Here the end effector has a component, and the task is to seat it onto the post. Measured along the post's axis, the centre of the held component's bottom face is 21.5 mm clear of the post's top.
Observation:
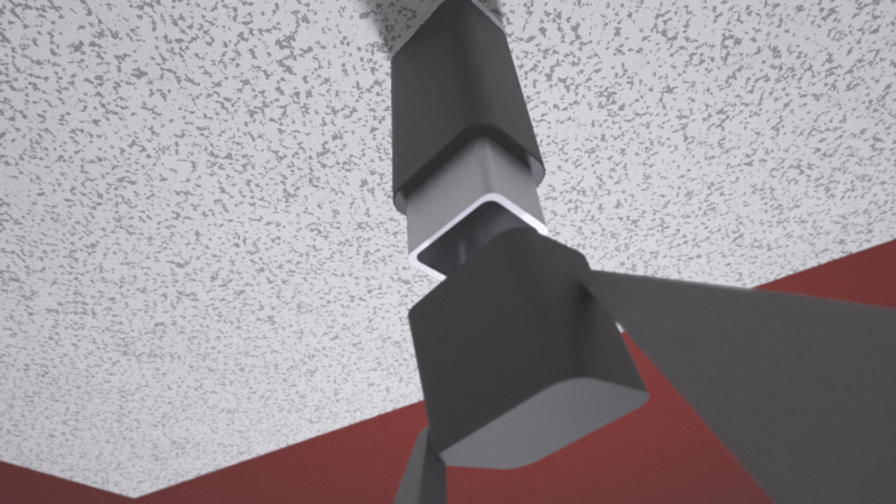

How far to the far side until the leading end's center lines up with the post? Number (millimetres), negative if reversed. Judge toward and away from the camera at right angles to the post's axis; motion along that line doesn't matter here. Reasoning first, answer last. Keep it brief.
Leading end at [495, 288], post at [476, 246]
Gap along the axis ≈ 21.5 mm
Pushed straight on, it lands at [484, 221]
Its miss has a component of 22.7 px to the near side
Scale that way ≈ 2.61 px/mm
Offset = 22.7 / 2.61 = 8.7 mm
Answer: 8.7
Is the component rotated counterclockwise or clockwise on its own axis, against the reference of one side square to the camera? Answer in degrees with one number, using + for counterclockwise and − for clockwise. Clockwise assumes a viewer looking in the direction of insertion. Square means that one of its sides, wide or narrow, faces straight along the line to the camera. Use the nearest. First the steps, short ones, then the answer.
Across its leading end, its midline runs from [442, 330] to [557, 240]
Square to the camera, that would run from [417, 313] to [575, 263]
So it's rolled about 35° counterclockwise
Answer: 35
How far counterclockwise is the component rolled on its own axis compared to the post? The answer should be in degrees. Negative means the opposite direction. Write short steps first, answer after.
Across its leading end, its midline runs from [442, 330] to [557, 240]
Matched to the post, that would run from [439, 329] to [560, 241]
So it's rolled about 3° counterclockwise
Answer: 3
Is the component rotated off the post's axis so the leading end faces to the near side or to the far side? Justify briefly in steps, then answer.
If it were straight, the component would be seen about 53° from end-on
It's seen about 58° from end-on
Its rear end leans 58 - 53 = 5° to the far side, so its leading end points to the near side
Answer: Near side
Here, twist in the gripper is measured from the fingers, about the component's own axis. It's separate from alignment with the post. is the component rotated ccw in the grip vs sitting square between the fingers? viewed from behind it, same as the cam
yes
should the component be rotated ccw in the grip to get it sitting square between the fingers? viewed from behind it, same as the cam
no
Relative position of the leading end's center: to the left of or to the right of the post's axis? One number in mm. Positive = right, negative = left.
3.0
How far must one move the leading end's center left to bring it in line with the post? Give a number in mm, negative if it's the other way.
3.0
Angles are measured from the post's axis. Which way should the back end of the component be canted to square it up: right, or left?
It should be canted left.
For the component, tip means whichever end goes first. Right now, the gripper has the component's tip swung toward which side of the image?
Left
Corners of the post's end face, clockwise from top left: [402, 259], [492, 188], [553, 231], [464, 292]
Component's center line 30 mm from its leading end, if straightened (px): [516, 411]
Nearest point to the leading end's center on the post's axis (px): [486, 312]
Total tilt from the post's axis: 8°
